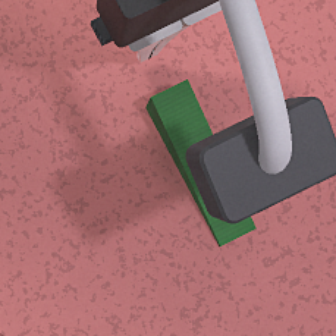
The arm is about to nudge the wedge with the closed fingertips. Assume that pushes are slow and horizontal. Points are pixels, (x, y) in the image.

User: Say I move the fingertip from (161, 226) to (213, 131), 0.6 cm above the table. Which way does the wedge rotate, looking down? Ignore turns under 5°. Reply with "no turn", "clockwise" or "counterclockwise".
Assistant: counterclockwise

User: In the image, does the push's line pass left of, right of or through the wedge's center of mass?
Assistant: Right of it

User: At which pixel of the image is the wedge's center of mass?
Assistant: (192, 147)
